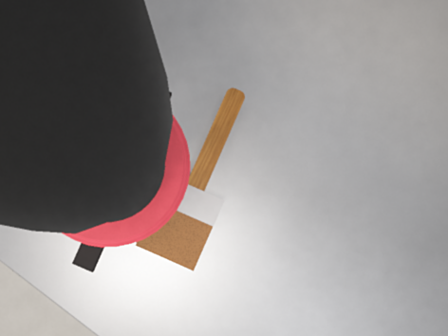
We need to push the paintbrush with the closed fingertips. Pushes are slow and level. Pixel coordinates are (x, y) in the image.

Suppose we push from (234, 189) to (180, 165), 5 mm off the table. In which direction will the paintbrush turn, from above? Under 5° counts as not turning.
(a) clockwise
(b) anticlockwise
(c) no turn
b
